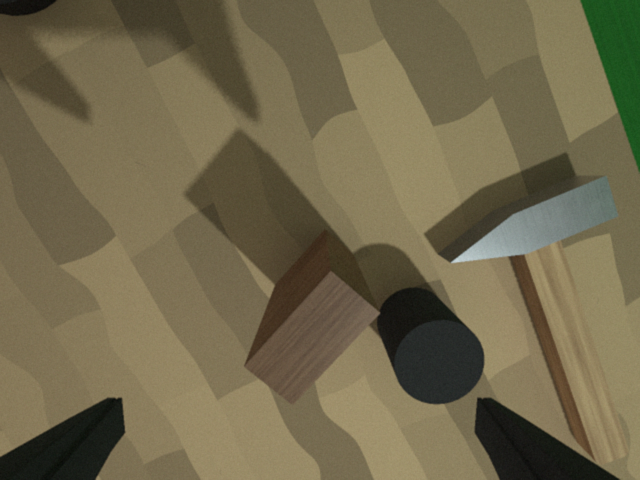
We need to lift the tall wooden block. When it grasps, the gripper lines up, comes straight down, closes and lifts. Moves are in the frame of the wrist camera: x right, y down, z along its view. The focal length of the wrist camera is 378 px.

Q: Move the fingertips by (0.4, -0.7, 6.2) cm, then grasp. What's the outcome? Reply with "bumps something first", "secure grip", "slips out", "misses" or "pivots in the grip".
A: secure grip

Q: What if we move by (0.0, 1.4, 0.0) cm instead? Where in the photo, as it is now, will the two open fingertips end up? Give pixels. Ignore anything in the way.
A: (124, 466) and (475, 465)

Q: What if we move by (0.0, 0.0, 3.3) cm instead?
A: (171, 372) and (438, 372)

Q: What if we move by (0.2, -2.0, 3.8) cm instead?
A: (181, 312) and (437, 313)

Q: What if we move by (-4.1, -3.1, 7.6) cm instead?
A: (120, 274) and (323, 274)

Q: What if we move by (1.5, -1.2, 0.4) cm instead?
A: (185, 364) and (522, 364)

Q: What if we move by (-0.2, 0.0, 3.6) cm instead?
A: (168, 369) and (429, 369)

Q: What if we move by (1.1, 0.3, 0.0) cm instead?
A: (165, 425) and (516, 424)
